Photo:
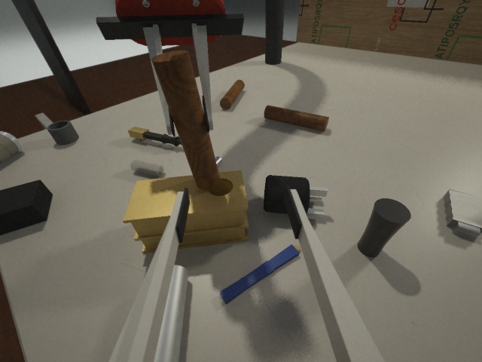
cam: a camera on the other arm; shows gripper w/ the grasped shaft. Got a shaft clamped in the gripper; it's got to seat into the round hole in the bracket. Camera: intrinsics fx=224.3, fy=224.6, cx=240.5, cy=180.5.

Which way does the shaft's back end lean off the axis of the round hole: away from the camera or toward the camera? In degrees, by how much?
0 degrees

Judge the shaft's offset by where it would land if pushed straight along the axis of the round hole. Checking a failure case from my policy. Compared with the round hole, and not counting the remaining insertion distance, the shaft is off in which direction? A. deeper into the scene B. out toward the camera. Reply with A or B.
A

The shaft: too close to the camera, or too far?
Too far
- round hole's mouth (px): (220, 186)
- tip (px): (208, 180)
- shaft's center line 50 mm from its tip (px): (192, 128)
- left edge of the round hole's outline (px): (207, 188)
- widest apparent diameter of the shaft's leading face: 25 px
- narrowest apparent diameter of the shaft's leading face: 16 px
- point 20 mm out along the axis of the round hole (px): (217, 168)
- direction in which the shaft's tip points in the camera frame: [0.12, 0.73, 0.68]
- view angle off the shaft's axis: 49 degrees
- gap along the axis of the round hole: 1.7 mm
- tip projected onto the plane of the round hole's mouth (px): (208, 181)
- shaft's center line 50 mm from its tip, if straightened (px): (198, 127)
